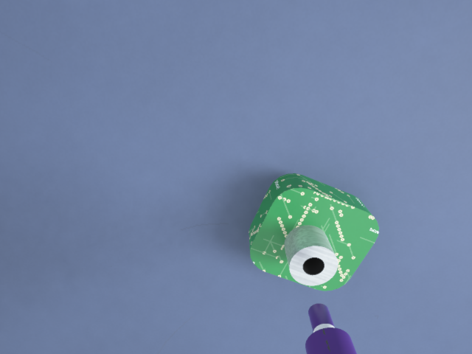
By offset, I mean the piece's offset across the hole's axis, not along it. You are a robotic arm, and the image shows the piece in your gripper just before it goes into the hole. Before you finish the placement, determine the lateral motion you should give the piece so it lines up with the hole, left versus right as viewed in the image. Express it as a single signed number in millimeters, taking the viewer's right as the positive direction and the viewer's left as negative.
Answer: +2.5 mm
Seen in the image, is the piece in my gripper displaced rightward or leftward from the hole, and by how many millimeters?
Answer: Leftward, 2.5 mm
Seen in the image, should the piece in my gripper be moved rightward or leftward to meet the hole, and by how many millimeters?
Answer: Rightward, 2.5 mm
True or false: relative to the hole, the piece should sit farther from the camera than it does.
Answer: False
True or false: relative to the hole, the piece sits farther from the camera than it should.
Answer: True
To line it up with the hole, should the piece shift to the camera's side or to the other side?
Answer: the camera's side
